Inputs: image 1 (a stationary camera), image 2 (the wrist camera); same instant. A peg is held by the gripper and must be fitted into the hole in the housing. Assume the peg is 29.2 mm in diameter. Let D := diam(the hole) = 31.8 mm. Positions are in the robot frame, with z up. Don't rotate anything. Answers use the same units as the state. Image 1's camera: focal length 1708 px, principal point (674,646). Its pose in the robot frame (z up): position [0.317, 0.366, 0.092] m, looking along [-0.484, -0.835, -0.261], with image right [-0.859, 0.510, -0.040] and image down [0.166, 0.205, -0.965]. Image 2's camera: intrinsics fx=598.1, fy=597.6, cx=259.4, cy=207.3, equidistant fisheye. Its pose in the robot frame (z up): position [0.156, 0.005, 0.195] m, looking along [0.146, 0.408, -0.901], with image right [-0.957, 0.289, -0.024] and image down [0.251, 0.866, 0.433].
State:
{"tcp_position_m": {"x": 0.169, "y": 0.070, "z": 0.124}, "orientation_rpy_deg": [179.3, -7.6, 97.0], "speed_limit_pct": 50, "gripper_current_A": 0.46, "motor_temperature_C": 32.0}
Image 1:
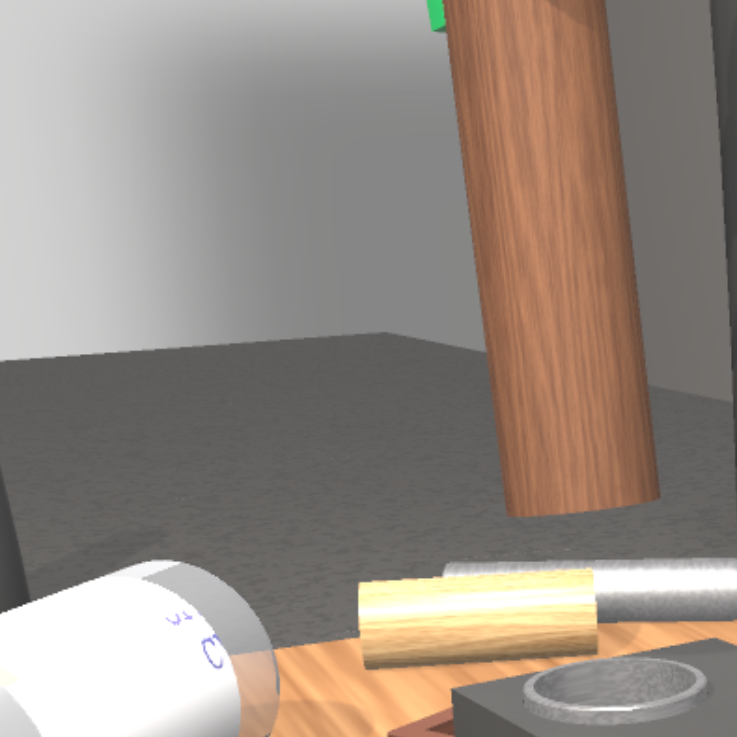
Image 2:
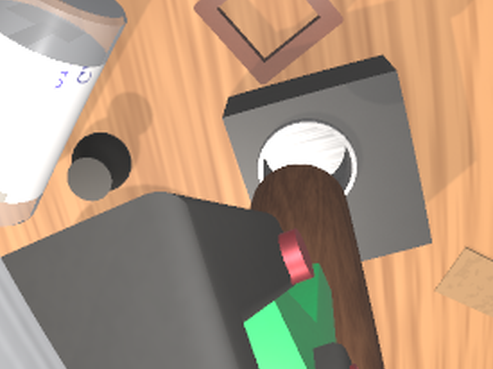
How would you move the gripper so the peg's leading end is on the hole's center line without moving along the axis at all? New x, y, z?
{"x": 0.165, "y": 0.072, "z": 0.124}
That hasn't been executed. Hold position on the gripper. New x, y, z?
{"x": 0.169, "y": 0.070, "z": 0.124}
